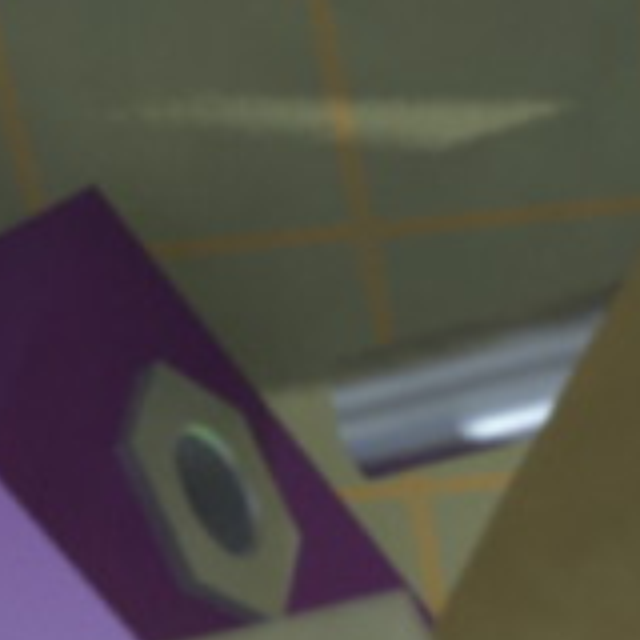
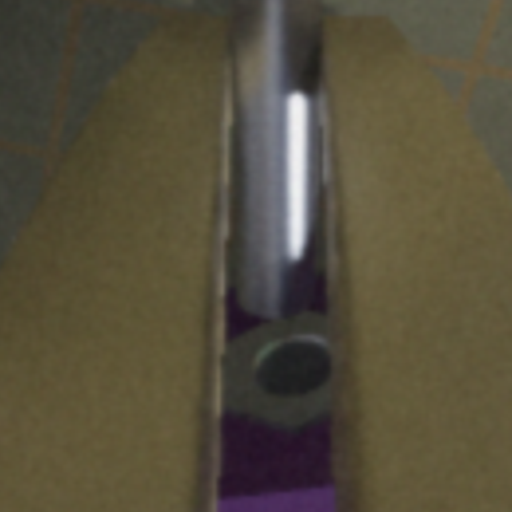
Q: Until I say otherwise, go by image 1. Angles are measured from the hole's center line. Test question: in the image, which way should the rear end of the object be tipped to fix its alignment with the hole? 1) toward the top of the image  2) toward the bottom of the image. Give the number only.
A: 1
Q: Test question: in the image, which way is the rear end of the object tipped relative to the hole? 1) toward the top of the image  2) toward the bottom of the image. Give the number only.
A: 2
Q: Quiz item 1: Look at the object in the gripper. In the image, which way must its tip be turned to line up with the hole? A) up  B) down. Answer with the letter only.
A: B
